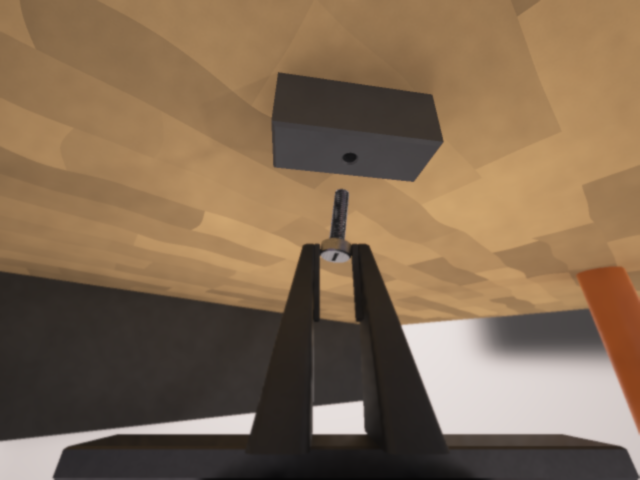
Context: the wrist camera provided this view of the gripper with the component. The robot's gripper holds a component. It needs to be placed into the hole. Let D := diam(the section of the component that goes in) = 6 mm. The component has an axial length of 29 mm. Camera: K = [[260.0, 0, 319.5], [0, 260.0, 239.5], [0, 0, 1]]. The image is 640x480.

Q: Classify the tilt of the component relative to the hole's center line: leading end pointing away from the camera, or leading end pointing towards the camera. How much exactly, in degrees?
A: Away, 2.8°
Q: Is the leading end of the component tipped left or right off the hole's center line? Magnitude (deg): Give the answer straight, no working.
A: Right, 5.8°
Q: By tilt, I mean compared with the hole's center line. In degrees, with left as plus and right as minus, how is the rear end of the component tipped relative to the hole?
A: +5.8°
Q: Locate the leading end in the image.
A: (342, 192)
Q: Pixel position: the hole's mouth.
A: (349, 159)
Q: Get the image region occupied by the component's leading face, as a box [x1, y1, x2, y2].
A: [335, 188, 349, 197]
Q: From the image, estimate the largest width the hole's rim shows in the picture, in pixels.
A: 14 px
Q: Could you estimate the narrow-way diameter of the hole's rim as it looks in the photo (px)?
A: 10 px
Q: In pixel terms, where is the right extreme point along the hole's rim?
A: (356, 158)
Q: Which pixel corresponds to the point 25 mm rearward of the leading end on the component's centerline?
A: (336, 247)
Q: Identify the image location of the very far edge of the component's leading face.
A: (342, 197)
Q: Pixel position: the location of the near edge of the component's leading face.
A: (341, 188)
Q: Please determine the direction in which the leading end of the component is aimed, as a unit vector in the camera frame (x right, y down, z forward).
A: [0.13, -0.88, 0.45]
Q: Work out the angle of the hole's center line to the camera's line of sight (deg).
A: 48.0°
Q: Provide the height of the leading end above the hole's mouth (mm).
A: 19.6 mm
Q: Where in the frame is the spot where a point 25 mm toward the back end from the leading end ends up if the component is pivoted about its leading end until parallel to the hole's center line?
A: (343, 249)
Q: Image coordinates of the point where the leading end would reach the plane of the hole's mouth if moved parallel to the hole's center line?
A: (341, 155)
